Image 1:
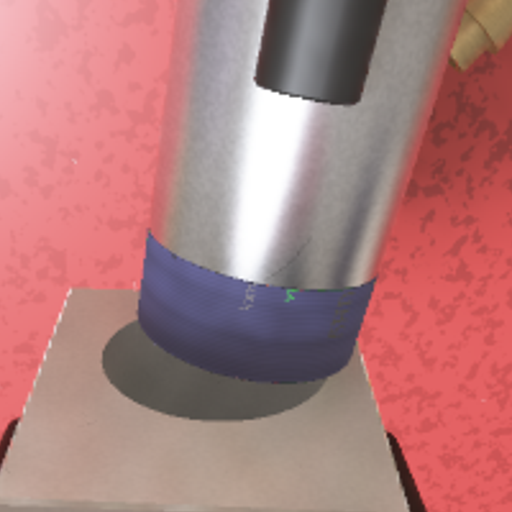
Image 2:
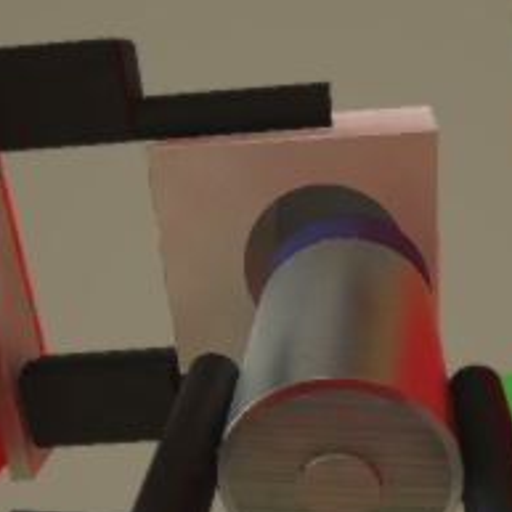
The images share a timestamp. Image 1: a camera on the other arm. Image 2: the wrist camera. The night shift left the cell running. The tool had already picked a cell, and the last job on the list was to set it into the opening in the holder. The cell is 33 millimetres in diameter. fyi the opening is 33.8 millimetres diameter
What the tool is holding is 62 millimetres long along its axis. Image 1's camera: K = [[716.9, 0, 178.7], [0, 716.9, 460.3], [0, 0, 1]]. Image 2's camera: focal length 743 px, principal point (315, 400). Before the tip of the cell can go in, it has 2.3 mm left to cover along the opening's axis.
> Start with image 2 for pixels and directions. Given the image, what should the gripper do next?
Swing the cell's tail end 5° to the left and 6° nearer to the camera, pivoting on its tip. Shift the cell 6 mm to the left and 3 mm nearer to the camera. Then push it straight in.
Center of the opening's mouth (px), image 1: (214, 356)
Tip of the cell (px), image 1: (244, 329)
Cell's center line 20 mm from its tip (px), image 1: (274, 196)
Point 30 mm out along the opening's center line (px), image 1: (225, 144)
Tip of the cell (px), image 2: (347, 292)
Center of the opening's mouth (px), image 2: (325, 269)
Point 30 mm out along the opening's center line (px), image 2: (307, 316)
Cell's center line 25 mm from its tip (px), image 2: (345, 353)
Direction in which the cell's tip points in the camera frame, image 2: [0.06, -0.54, 0.84]
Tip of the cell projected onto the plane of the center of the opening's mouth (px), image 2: (348, 289)
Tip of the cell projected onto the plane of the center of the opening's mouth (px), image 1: (243, 343)
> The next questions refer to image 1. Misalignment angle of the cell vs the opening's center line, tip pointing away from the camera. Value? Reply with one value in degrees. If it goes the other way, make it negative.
-3
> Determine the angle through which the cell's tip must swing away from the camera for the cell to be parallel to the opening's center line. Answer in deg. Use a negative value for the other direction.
+3
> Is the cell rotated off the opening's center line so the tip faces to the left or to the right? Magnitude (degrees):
8° left
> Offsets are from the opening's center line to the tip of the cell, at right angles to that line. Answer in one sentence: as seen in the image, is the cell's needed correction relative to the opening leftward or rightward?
Its needed correction is leftward.
